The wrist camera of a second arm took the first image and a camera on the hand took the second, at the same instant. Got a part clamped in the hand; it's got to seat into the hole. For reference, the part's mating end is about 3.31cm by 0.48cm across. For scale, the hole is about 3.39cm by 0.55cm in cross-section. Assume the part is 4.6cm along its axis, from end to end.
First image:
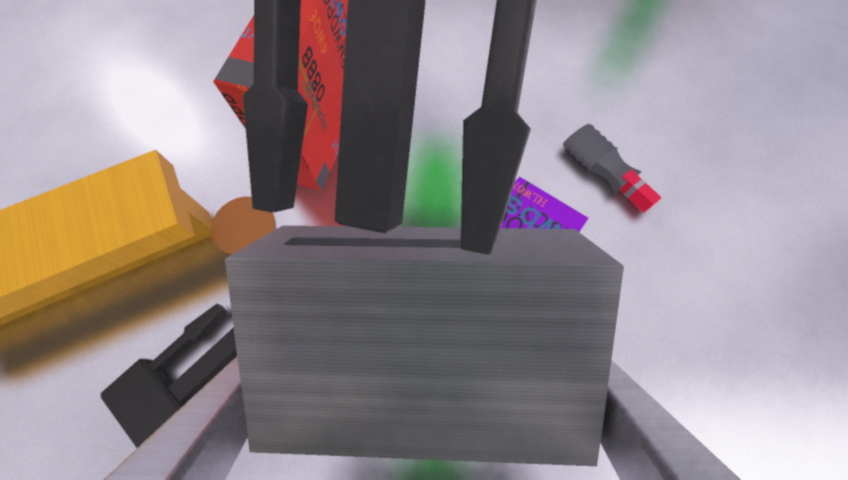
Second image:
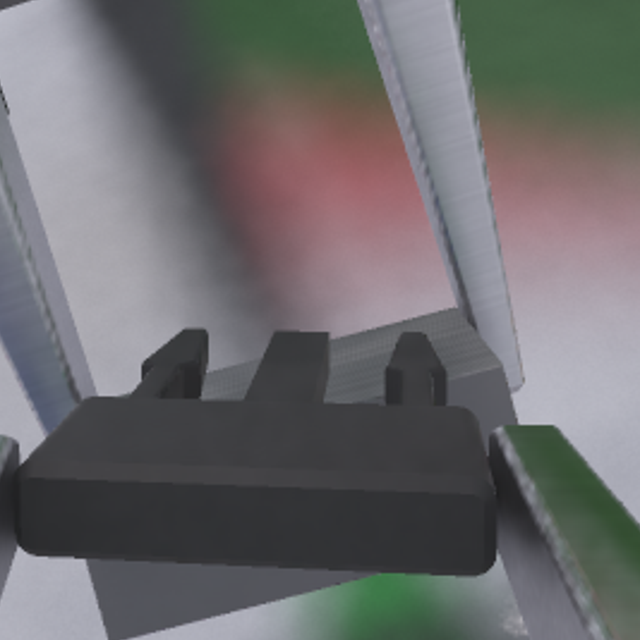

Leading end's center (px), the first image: (368, 226)
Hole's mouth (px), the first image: (384, 242)
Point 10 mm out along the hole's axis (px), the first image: (382, 184)
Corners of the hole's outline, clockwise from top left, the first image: (281, 245), (293, 237), (482, 239), (484, 248)
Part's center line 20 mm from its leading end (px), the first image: (384, 43)
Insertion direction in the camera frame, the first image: [0.00, 0.97, 0.26]
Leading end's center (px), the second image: (302, 349)
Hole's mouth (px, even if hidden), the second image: (352, 484)
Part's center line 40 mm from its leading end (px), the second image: (257, 488)
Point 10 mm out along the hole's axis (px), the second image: (358, 517)
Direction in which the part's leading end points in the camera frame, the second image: [0.12, -0.07, 0.99]
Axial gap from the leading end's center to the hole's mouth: 7.5 mm
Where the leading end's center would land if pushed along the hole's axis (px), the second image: (301, 334)
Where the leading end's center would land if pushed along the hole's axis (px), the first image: (370, 285)
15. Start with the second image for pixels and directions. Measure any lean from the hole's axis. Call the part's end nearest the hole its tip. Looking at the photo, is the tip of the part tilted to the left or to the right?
To the right.
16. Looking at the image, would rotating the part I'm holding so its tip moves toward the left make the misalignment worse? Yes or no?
No
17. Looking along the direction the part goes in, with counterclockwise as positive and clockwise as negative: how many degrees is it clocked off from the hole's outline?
-14°
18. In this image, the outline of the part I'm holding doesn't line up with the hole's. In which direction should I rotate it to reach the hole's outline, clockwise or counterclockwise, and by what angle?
Counterclockwise, 14°.
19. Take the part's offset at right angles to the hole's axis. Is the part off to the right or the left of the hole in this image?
The left
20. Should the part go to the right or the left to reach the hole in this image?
The right
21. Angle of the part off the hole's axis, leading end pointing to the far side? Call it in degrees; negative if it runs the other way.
-1
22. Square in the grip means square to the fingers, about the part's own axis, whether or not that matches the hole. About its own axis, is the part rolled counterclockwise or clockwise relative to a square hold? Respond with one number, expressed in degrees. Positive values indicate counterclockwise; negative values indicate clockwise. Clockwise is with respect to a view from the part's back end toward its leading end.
0
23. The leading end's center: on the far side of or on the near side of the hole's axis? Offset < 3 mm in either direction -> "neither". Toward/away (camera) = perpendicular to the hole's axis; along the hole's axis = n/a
Near side
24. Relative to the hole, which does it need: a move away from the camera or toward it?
away
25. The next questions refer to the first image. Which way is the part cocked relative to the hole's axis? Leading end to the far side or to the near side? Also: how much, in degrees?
Far side, 1°
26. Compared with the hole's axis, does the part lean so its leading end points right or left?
Left
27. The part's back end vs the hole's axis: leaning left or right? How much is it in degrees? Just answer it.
Right, 6°
